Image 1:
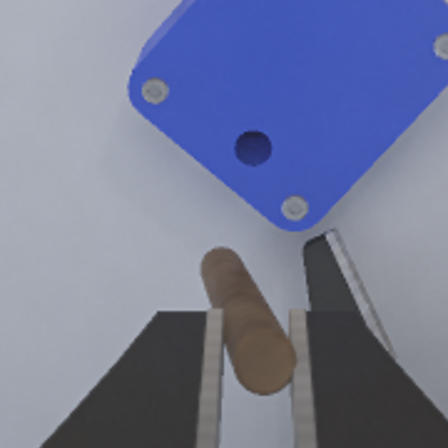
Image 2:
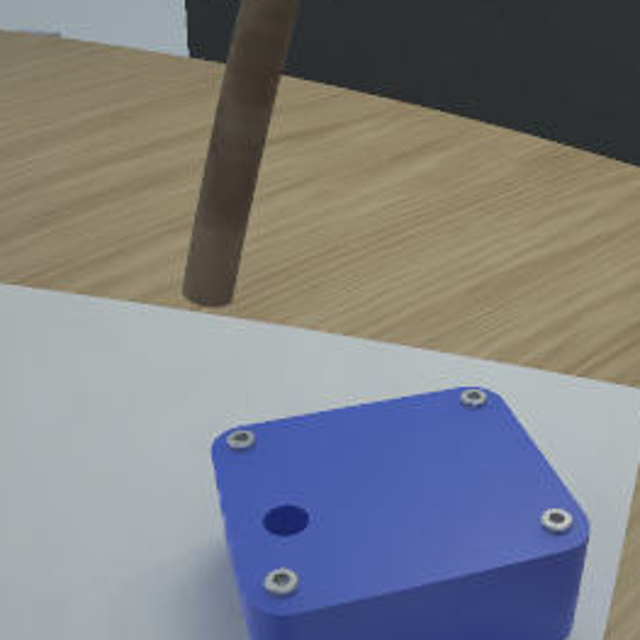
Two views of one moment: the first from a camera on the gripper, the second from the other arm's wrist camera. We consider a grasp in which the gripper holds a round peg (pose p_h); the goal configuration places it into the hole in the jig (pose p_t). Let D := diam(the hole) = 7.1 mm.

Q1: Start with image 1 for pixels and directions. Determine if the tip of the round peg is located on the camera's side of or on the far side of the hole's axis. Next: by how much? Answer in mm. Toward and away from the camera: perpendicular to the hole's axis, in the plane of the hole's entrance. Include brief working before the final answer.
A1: Image 1: tip at (221, 268), hole at (253, 148)
Image 2: tip at (206, 299), hole at (286, 520)
Let g be the gap along the axis, d the offset away from image 1's camera, and s the offset to the right in image 1
s ≈ -4.5 mm
In image 1 it looks 18.0 mm out along the axis: 0.34 g + 0.94 d + 0.03 s = 18.0
In image 2 it looks 28.3 mm out along the axis: 0.75 g - 0.47 d - 0.46 s = 28.3
Solving: g = 38.4 mm, d = 5.4 mm
Answer: 5.4 mm to the far side
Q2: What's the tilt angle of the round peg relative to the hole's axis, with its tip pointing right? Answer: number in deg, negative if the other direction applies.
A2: -6
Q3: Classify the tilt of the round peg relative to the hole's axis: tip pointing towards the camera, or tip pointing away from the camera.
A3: away
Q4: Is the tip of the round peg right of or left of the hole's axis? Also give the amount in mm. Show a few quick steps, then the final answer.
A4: Tip at (221, 268), hole at (253, 148)
Gap along the axis ≈ 38.4 mm
Pushed straight in, it lands at (227, 175)
Its miss has a component of 24.1 px left
Scale that way ≈ 5.32 px/mm
Offset = 24.1 / 5.32 = 4.5 mm
Answer: 4.5 mm left
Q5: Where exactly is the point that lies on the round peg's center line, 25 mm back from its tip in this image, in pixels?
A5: (237, 303)
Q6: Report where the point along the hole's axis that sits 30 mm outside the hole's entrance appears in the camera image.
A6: (252, 212)
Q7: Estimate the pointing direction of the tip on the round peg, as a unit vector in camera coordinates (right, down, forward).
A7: [-0.12, 0.09, 0.99]
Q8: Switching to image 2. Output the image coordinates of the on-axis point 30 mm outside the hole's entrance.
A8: (267, 347)
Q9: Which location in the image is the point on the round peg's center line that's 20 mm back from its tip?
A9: (237, 143)
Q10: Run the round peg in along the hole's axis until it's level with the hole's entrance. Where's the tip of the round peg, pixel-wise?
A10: (239, 529)
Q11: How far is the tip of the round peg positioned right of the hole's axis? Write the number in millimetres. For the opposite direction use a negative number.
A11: -7.2
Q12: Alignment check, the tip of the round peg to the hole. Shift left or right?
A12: right
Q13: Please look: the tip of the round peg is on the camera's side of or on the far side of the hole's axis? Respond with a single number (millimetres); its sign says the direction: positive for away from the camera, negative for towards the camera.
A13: -0.6
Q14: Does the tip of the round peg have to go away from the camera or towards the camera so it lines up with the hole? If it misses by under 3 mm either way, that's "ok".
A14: ok
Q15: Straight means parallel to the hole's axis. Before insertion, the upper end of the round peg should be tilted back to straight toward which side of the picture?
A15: Left
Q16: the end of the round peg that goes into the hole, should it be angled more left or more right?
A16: right
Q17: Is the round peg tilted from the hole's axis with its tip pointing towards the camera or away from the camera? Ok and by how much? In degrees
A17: 7 degrees towards
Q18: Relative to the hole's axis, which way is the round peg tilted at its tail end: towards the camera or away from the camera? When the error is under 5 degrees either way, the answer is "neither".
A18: away
